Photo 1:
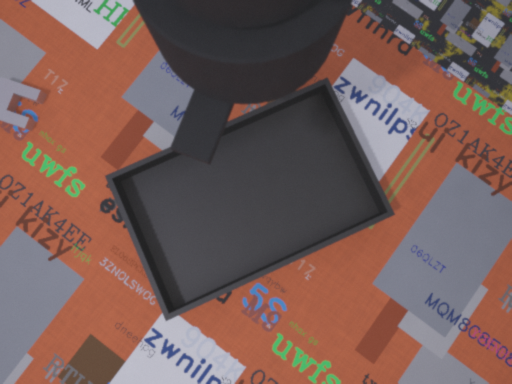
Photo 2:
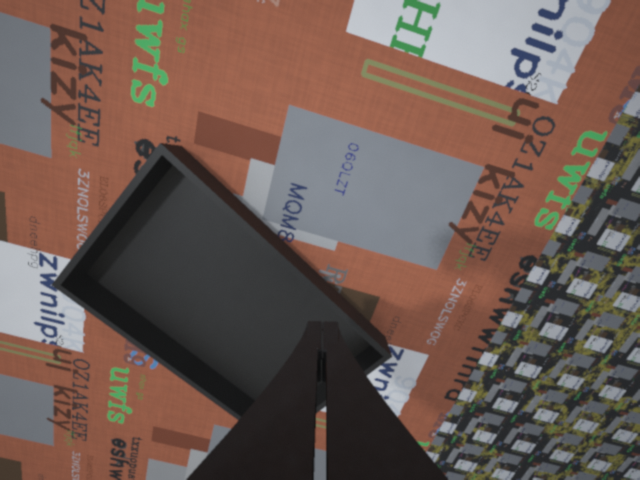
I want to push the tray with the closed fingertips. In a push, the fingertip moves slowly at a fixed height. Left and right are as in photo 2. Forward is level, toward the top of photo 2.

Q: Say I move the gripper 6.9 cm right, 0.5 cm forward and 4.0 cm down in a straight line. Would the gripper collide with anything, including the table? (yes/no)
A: no
